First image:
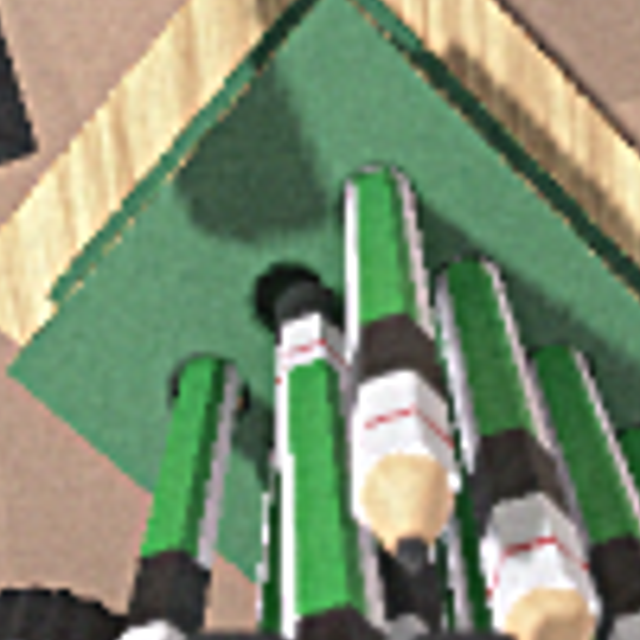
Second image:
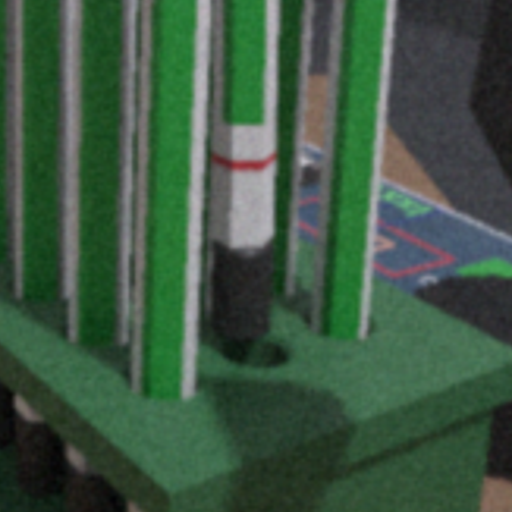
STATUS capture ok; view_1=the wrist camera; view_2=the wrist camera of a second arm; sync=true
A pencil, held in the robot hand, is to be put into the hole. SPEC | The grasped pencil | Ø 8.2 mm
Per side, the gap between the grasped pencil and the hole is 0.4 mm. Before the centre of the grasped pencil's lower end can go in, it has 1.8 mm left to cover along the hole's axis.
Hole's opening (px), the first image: (290, 303)
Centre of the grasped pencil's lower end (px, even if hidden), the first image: (308, 314)
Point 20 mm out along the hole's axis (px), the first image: (287, 352)
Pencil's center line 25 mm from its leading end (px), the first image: (313, 377)
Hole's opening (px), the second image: (255, 348)
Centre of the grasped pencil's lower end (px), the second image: (240, 332)
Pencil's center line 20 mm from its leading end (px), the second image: (242, 195)
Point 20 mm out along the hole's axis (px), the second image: (262, 212)
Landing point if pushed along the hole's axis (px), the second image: (240, 343)
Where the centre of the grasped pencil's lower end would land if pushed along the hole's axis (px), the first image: (308, 310)
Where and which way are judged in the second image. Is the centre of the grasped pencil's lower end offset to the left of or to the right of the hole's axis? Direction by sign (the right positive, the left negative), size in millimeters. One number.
-2.0
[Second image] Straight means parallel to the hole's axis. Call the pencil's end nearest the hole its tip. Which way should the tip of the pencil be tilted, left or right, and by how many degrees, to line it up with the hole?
Left, 2 degrees
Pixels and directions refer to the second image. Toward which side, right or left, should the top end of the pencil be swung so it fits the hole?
right
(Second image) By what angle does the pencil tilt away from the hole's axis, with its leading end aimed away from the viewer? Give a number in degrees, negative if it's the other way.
0
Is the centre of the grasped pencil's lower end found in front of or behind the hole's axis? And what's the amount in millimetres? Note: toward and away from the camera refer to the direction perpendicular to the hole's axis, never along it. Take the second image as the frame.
1.0 mm behind
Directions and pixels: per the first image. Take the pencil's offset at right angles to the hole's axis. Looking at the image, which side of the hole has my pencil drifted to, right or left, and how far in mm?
Right, 2.2 mm
